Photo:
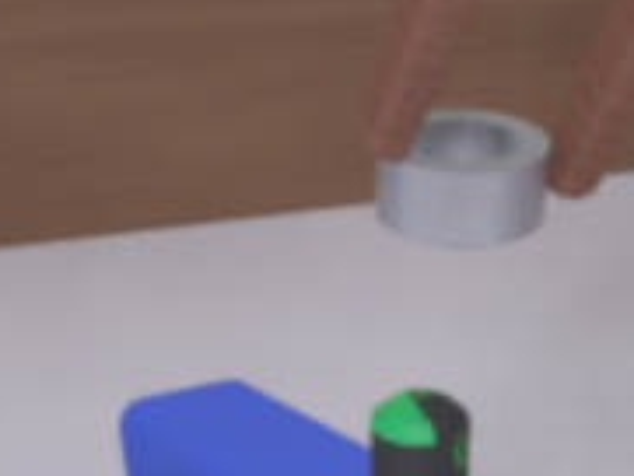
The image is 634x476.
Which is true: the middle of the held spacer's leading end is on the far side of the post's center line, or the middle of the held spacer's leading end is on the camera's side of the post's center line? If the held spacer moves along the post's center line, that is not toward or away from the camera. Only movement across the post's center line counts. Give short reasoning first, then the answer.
Leading end at [459, 214], post at [419, 406]
Gap along the axis ≈ 28.0 mm
Pushed straight on, it lands at [457, 399]
Its miss has a component of 7.3 px away from the camera
Scale that way ≈ 3.52 px/mm
Offset = 7.3 / 3.52 = 2.1 mm
Answer: Far side
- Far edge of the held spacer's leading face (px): [459, 182]
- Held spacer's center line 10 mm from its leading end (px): [463, 143]
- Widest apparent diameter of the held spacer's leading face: 169 px
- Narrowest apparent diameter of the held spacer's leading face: 67 px
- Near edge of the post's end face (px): [419, 424]
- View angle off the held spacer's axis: 67°
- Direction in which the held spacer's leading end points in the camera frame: [-0.02, 0.82, 0.57]
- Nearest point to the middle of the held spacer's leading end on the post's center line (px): [419, 221]
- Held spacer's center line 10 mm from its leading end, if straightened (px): [460, 144]
